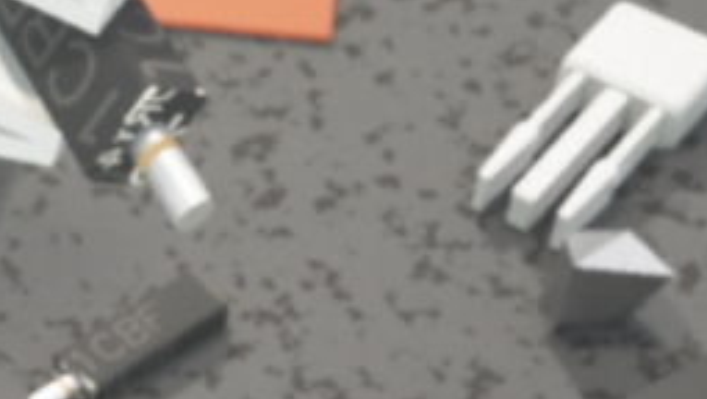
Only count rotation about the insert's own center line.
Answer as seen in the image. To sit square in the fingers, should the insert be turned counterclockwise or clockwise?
Counterclockwise
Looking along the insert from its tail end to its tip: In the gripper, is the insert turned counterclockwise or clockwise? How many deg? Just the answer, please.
Counterclockwise, 20°
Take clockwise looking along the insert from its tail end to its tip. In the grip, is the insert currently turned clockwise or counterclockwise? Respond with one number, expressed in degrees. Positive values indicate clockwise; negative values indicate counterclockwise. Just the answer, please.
-20
